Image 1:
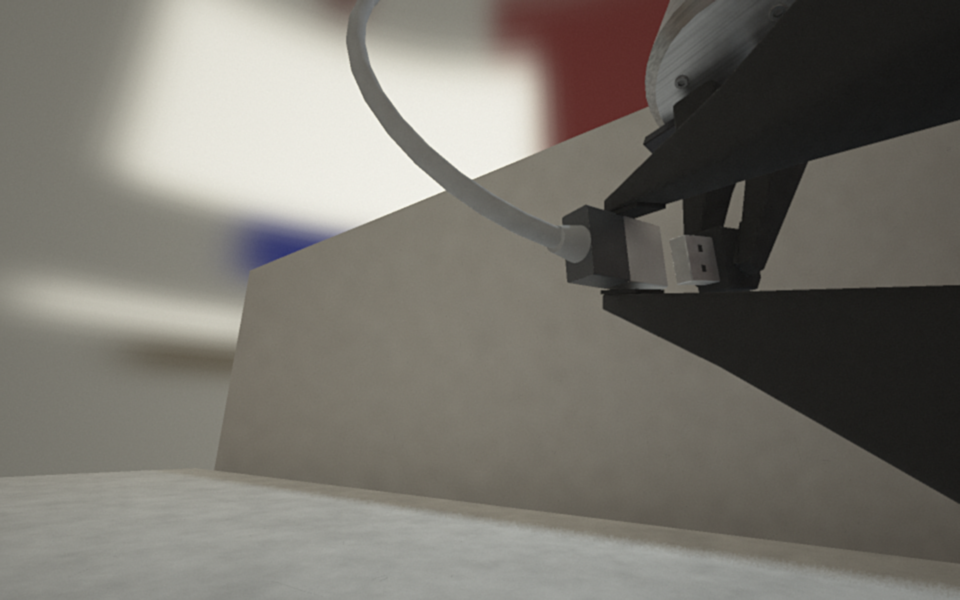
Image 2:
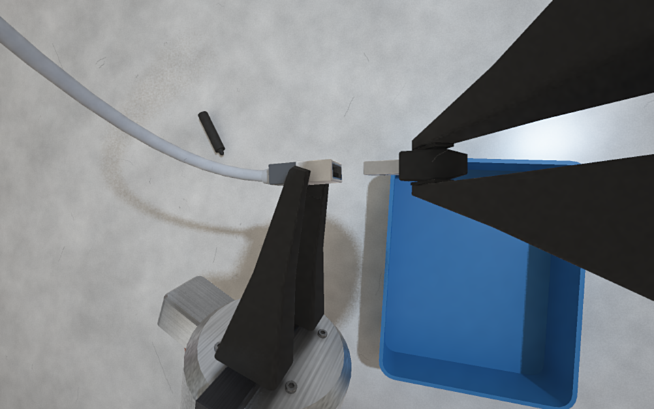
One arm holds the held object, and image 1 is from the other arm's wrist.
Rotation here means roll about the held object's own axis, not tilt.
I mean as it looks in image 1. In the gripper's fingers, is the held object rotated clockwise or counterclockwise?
clockwise
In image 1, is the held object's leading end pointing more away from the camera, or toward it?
toward
